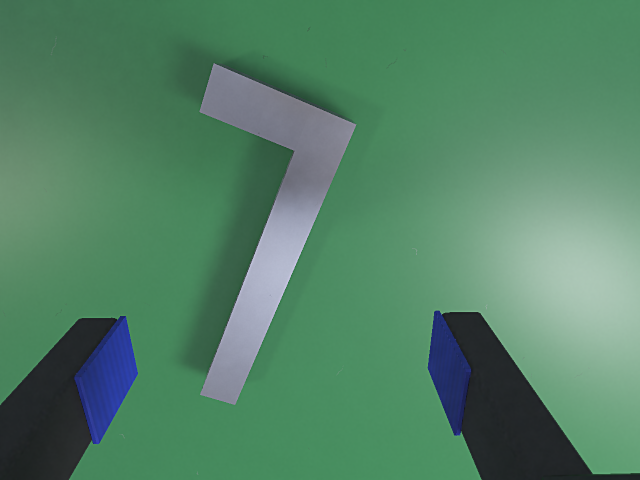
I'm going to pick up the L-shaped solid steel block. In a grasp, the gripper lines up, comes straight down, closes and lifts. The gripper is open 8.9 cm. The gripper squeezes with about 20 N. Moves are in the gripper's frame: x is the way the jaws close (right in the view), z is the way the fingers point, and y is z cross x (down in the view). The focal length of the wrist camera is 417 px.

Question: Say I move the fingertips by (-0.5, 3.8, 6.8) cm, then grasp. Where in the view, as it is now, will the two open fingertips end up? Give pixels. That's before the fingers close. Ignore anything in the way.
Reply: (189, 323) and (374, 320)

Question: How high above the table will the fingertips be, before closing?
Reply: 0.8 cm

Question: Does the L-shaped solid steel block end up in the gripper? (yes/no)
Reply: yes

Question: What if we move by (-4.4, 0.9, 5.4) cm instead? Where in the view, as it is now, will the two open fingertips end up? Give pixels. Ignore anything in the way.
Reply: (80, 285) and (291, 282)

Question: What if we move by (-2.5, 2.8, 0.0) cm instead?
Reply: (68, 417) and (345, 411)
